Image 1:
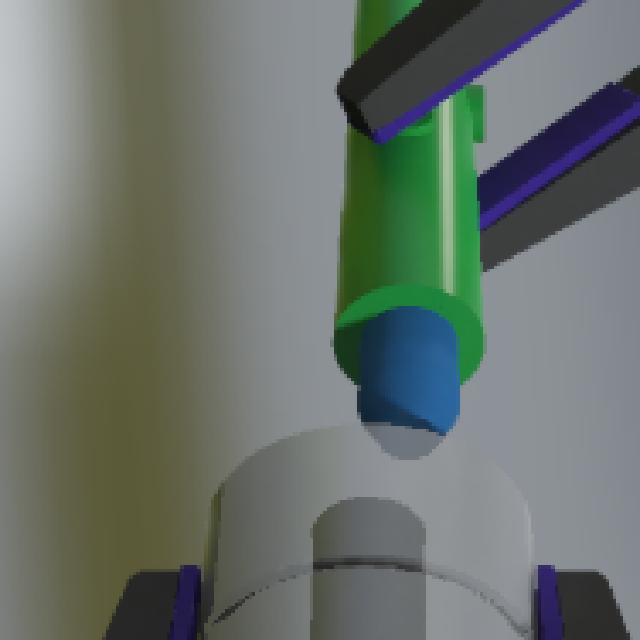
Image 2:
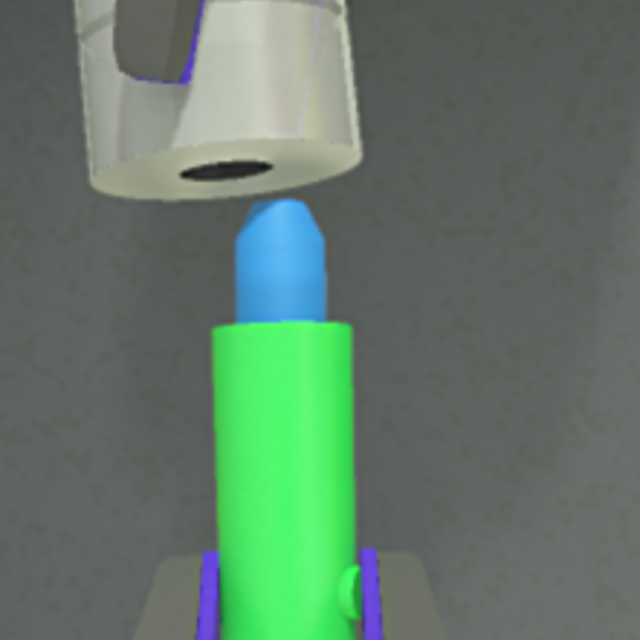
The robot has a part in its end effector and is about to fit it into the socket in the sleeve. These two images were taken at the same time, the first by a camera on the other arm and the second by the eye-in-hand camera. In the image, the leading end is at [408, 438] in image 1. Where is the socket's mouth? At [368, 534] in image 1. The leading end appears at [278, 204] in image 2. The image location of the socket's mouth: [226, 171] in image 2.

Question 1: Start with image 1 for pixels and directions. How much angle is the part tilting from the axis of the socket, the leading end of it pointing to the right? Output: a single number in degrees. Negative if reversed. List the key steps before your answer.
Leading end at [408, 438]
30 mm back along its center line: [409, 171]
If it were straight, that would be at [406, 146]
The difference has a component of 3.4 px to the right
At about 13.18 px/mm, that's 3.4 / 13.18 = 0.3 mm
Its back end leans asin(0.3 / 30) = 1° that way, so its leading end points to the left
Answer: -1
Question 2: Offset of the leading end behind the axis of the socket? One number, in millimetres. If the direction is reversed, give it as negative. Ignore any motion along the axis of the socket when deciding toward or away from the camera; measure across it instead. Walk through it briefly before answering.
Image 1: leading end at [408, 438], socket at [368, 534]
Image 2: leading end at [278, 204], socket at [226, 171]
Let g be the gap along the axis, d the offset away from image 1's camera, and s the offset to the right in image 1
s ≈ 2.6 mm
In image 1 it looks 6.3 mm out along the axis: 0.76 g - 0.65 d + 0.01 s = 6.3
In image 2 it looks 3.7 mm across the axis (right is positive): -0.92 d - 0.39 s = 3.7
Solving: g = 3.9 mm, d = -5.1 mm
Answer: -5.1
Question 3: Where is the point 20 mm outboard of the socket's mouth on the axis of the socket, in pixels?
[371, 323]
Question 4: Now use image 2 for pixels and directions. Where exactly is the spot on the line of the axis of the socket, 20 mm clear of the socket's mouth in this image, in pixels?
[250, 423]
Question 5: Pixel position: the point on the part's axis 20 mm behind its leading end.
[284, 467]
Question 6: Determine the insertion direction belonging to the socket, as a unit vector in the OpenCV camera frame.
[-0.10, -0.99, 0.13]
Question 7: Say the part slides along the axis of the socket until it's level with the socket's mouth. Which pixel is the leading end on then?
[273, 154]
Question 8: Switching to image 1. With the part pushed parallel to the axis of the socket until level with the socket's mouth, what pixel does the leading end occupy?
[408, 482]
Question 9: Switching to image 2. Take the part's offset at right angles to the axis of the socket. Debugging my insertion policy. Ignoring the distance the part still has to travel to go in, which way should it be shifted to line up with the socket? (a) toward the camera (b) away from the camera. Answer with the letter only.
b
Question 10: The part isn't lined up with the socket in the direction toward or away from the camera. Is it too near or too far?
Too near
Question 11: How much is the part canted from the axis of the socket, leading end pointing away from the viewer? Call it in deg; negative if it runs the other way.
-1
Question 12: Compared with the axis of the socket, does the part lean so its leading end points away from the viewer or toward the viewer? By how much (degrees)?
1 degree toward
